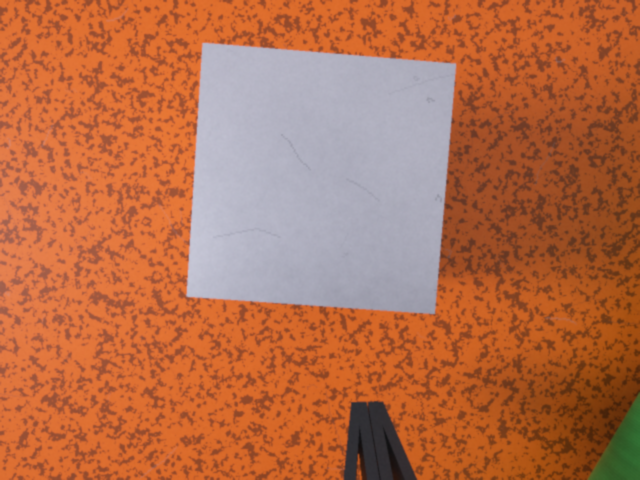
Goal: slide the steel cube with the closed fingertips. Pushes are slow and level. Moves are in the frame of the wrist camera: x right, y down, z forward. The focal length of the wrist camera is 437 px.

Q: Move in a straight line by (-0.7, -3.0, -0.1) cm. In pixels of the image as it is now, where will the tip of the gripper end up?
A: (331, 261)

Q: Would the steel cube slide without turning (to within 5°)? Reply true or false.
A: true
